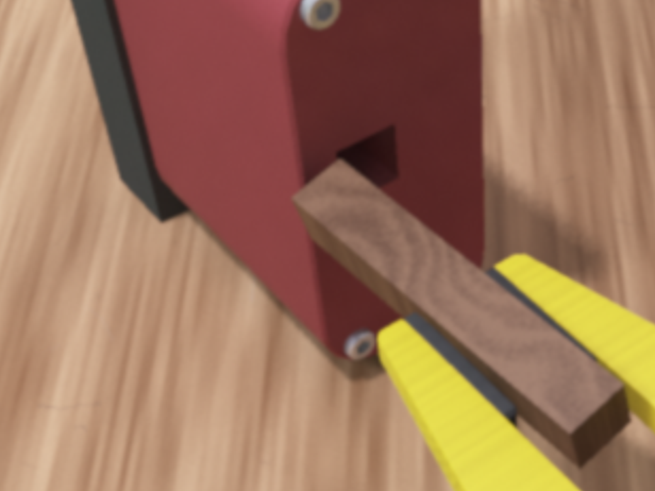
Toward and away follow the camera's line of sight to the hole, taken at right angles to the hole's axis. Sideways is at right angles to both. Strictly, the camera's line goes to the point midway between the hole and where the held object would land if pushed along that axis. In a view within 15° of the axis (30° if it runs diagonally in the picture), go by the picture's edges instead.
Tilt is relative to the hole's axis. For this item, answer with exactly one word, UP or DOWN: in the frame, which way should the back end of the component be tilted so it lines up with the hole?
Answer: DOWN
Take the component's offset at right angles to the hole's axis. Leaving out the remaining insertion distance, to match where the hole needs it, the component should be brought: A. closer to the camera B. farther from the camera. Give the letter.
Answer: B
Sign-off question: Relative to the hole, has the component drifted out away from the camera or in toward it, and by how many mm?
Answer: In toward the camera, 4 mm
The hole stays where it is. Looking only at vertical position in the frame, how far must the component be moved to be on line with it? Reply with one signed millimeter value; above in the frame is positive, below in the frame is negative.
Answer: +7 mm
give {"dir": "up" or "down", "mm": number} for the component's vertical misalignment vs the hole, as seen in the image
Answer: {"dir": "down", "mm": 7}
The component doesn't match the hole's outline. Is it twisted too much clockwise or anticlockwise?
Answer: anticlockwise
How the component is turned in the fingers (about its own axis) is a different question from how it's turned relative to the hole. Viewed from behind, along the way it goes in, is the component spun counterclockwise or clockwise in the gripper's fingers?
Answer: counterclockwise
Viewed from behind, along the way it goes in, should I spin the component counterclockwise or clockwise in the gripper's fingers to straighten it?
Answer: clockwise
